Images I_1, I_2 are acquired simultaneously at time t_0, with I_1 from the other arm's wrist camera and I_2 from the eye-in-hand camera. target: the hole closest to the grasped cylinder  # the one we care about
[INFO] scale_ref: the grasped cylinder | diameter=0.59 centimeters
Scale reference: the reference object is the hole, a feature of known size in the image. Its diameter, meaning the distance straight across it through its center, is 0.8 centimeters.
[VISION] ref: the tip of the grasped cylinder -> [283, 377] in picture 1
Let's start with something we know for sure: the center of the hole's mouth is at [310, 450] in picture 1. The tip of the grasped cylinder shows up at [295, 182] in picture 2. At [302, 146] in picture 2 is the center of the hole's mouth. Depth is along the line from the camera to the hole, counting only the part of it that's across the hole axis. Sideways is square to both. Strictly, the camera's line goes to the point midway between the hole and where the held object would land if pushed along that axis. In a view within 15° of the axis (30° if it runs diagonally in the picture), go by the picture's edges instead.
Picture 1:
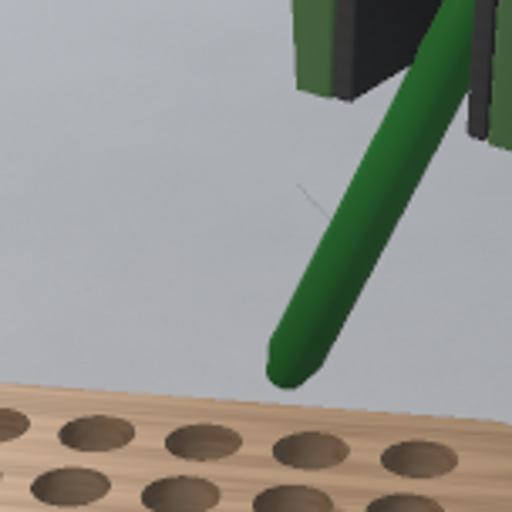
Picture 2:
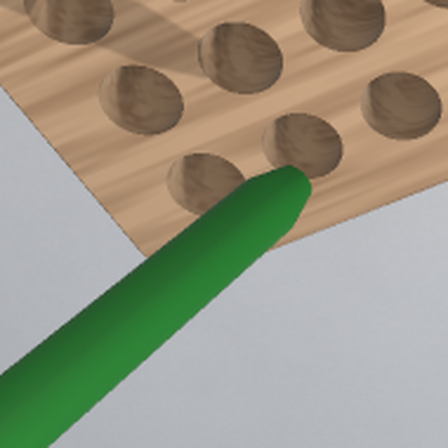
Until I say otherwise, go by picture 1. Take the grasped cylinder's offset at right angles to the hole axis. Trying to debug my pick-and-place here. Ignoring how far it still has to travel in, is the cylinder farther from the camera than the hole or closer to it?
Closer
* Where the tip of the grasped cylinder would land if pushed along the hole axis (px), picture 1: [283, 454]
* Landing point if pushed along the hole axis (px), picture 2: [319, 128]
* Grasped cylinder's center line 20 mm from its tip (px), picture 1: [357, 234]
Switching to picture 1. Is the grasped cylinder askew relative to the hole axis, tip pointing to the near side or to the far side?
Far side
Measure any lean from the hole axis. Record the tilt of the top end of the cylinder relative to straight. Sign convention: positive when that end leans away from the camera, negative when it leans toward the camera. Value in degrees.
-14°
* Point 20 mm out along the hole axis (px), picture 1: [311, 275]
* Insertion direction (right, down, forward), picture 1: [-0.01, 0.92, 0.39]
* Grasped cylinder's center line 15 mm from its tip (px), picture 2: [167, 290]
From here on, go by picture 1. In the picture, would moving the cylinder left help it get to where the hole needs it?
No
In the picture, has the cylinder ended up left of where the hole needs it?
Yes
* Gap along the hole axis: 8.9 mm
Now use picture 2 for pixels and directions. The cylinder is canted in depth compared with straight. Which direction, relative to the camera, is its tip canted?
Toward the camera
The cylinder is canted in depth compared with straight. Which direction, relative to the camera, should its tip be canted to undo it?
Away from the camera
